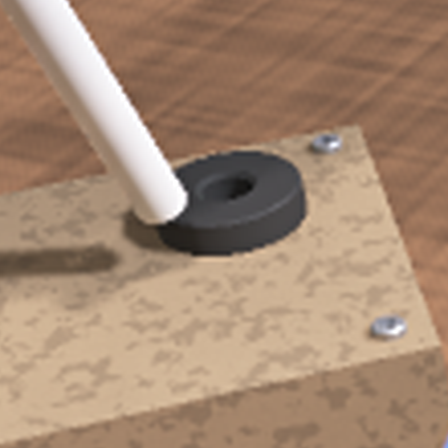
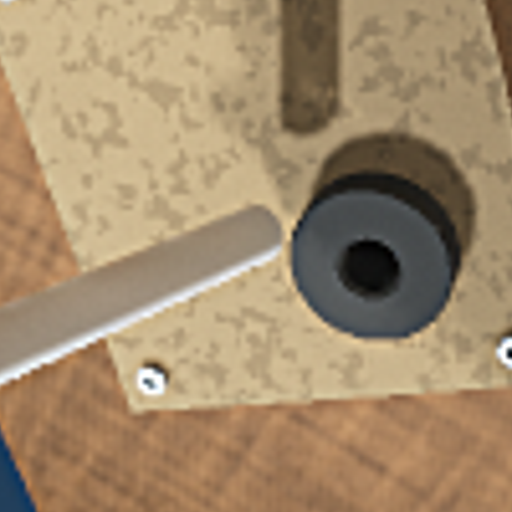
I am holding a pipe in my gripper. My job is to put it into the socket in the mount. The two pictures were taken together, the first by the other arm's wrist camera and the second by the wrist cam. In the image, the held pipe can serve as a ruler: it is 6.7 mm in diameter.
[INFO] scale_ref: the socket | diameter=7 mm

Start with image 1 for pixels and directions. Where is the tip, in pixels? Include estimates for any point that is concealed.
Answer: [161, 204]

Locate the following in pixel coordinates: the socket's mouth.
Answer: [225, 186]

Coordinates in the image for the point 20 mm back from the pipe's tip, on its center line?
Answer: [93, 97]

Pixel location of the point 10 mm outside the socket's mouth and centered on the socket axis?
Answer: [209, 120]

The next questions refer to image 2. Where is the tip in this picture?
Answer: [259, 232]

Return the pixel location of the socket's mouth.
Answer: [369, 268]

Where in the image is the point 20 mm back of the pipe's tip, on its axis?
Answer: [151, 279]

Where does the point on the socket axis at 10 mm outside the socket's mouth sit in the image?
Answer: [349, 309]

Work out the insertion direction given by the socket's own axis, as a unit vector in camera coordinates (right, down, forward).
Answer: [0.50, -0.48, 0.72]

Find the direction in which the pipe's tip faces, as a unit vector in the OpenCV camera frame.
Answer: [0.75, -0.29, 0.59]

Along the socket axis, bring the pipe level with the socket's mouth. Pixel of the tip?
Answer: [271, 214]

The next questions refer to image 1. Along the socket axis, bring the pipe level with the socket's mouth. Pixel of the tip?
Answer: [169, 235]

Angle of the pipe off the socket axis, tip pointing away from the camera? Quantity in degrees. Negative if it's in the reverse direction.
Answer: 15

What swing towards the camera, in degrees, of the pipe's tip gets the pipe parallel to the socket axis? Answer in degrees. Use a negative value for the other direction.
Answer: 15

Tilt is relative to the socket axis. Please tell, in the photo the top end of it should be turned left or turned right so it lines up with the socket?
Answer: right

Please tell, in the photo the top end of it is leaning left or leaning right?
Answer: left

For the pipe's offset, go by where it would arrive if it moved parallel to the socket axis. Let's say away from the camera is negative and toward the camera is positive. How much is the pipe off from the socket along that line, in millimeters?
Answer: +10.2 mm

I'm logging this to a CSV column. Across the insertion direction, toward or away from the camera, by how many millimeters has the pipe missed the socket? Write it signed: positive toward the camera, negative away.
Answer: 10.2

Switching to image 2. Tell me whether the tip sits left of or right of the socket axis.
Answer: Left

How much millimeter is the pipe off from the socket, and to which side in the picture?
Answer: 13.4 mm to the left
